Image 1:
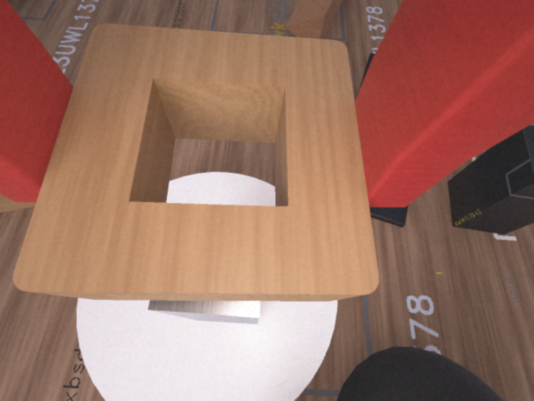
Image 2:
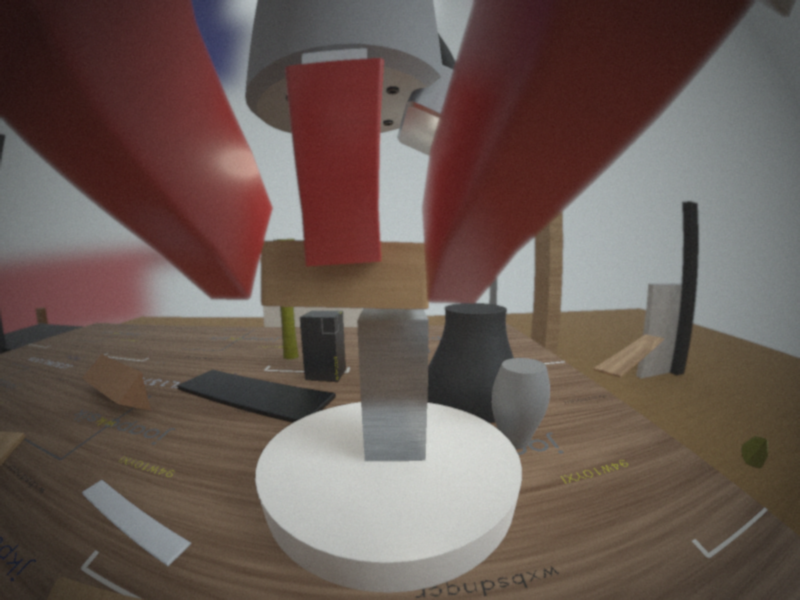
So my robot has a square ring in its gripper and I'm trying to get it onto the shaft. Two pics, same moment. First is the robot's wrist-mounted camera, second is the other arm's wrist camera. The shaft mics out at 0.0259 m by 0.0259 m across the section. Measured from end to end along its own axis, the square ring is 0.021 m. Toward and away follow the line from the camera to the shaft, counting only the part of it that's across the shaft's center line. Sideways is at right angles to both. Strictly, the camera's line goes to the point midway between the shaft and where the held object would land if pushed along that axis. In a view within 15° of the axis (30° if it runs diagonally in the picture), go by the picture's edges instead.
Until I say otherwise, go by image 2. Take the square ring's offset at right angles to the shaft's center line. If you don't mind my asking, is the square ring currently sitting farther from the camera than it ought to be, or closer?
farther
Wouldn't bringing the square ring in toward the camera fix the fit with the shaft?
Yes
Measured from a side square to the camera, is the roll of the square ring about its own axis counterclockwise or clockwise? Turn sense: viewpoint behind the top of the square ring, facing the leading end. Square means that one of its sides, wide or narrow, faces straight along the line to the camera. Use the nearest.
clockwise
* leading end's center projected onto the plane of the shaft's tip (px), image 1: [225, 195]
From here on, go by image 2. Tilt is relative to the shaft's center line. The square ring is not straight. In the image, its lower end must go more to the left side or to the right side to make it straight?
right
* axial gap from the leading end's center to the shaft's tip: 5.8 mm
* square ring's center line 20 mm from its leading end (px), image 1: [216, 141]
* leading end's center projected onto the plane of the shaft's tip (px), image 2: [349, 313]
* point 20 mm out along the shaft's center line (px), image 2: [391, 263]
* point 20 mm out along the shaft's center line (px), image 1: [196, 233]
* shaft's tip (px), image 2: [392, 313]
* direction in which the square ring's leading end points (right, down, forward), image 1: [-0.08, 0.37, 0.92]
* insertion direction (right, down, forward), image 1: [-0.03, 0.42, 0.91]
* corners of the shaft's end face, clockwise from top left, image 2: [363, 307], [422, 307], [428, 319], [357, 320]
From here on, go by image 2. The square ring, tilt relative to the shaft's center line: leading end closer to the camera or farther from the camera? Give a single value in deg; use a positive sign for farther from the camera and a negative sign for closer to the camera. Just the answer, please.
-2.5
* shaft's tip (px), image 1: [211, 258]
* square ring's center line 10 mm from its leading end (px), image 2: [349, 274]
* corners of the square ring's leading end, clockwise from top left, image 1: [129, 92], [322, 103], [339, 301], [82, 299]
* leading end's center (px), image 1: [222, 185]
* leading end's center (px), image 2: [348, 298]
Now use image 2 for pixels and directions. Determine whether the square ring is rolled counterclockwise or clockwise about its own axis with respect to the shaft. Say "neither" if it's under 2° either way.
counterclockwise
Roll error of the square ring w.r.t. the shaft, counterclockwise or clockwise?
counterclockwise
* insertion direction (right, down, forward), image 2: [0.01, 0.99, 0.14]
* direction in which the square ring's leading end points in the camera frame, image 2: [-0.03, 1.00, 0.10]
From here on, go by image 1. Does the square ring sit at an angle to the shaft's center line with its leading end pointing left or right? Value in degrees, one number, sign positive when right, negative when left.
-1.4
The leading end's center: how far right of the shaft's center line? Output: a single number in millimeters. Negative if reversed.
8.7
